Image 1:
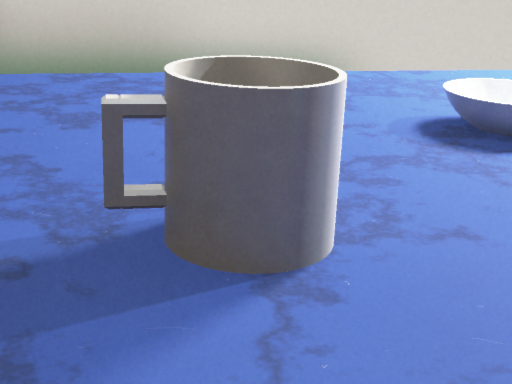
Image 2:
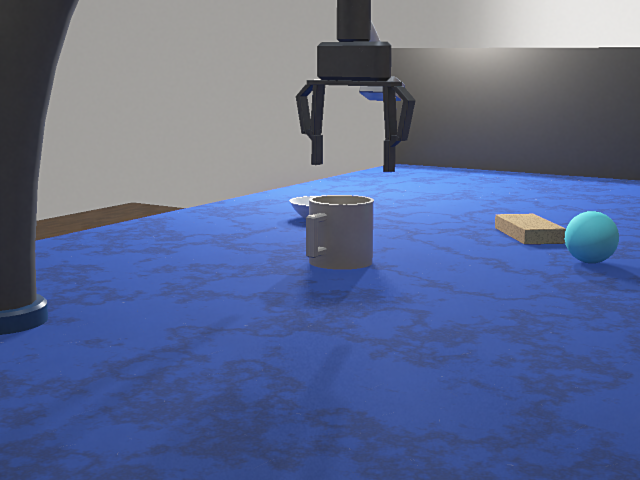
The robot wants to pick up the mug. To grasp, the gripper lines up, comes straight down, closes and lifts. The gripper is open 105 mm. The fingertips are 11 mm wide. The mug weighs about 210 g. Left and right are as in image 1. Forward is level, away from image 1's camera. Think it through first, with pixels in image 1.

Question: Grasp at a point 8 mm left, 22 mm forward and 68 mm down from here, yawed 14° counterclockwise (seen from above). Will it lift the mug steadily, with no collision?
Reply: Open fingertips: (207, 99) and (278, 154)
Their height above the table: 55 mm
Way in: clear.
The fingers overlap it by 26 mm from their tips.
Width at the pads: 81 mm
Once gripped, the pads press on it head-on.
Weight: about 210 g
Center of mass: (239, 170), 1 mm horizontally from the middle of where it's gripped
The pads can hold that.
Answer: Yes
